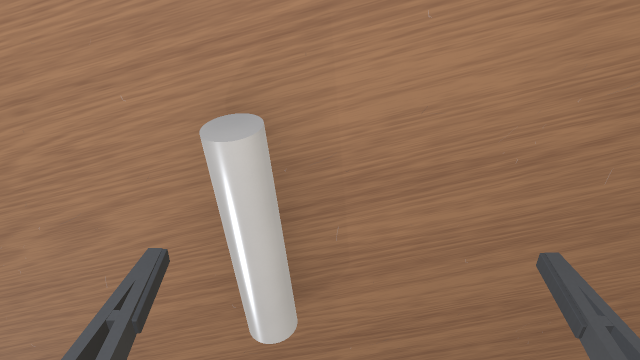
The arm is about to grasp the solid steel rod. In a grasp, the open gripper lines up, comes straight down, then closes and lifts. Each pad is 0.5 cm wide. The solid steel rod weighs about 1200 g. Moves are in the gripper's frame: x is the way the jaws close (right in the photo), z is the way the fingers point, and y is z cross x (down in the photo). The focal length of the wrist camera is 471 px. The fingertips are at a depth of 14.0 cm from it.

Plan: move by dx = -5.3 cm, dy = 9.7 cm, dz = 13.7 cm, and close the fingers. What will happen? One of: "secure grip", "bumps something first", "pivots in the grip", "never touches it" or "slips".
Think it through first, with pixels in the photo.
Open fingertips: (169, 226) and (336, 228)
Their height above the table: 0.5 cm
Way in: clear.
The fingers overlap it by 3.0 cm from their tips.
Width at the pads: 3.5 cm
Once gripped, the pads press on it about 5° from head-on.
Weight: about 1200 g
Center of mass: (255, 239), 0.0 cm horizontally from the middle of where it's gripped
The pads can hold that.
Answer: secure grip

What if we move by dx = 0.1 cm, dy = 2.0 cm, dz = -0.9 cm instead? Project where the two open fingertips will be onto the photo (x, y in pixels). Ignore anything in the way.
(175, 325) and (534, 329)

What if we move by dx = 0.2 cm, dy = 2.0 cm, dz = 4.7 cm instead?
(214, 215) and (485, 218)

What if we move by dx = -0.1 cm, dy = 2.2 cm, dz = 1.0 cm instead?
(184, 284) and (506, 288)

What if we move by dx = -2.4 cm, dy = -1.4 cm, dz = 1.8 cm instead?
(100, 180) and (448, 184)

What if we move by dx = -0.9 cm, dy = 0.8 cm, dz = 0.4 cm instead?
(146, 265) and (495, 269)

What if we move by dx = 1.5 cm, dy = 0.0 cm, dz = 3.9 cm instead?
(239, 183) and (537, 186)
